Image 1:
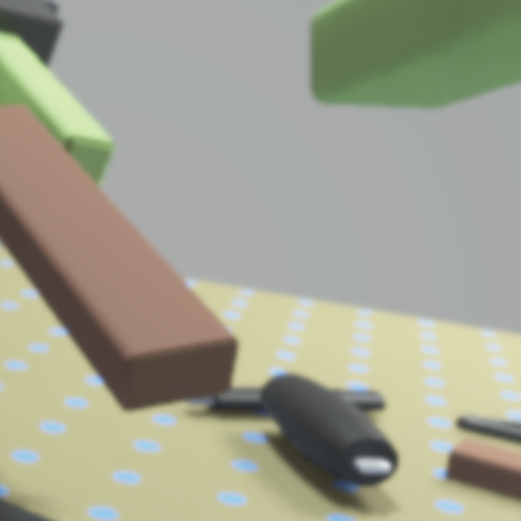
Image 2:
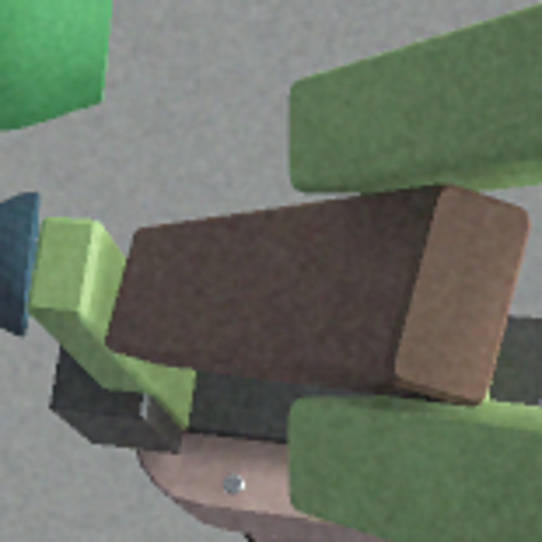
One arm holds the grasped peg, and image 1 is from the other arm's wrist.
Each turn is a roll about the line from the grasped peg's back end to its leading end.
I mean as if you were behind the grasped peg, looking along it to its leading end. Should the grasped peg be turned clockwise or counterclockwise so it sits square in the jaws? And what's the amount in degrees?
Counterclockwise, 16°
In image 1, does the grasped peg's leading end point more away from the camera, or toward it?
Toward
